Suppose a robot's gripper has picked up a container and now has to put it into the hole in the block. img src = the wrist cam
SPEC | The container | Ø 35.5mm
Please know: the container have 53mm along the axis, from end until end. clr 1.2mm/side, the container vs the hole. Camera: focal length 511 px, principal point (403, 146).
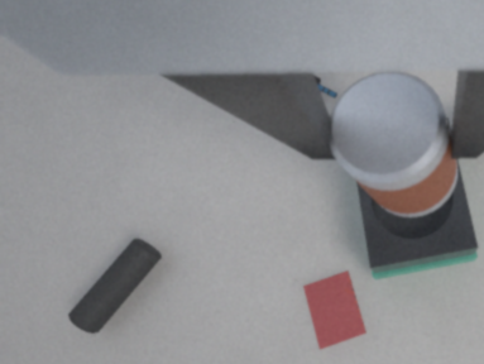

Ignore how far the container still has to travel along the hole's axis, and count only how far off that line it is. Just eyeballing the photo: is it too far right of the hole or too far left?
It's too far right.
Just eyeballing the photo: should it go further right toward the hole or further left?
It should go further left.
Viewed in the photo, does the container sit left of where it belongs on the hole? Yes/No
No
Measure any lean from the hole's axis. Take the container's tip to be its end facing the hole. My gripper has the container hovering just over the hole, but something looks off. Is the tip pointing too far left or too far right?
Too far right.
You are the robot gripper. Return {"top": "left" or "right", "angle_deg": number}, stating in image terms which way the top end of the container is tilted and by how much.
{"top": "left", "angle_deg": 7}
